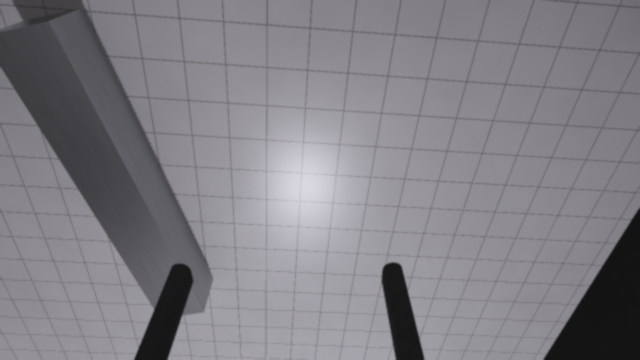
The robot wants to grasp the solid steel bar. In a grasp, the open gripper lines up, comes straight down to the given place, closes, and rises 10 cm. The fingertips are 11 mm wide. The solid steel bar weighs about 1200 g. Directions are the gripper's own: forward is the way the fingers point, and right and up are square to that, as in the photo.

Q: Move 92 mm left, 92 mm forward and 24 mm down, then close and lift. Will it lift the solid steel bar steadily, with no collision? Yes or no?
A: Yes

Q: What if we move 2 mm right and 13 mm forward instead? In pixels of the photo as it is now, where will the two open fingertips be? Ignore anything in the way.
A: (206, 248) and (382, 247)

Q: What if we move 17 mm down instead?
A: (200, 307) and (377, 306)

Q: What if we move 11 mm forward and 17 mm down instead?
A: (206, 285) and (374, 284)

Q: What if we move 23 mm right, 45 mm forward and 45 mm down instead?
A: (278, 271) and (408, 270)
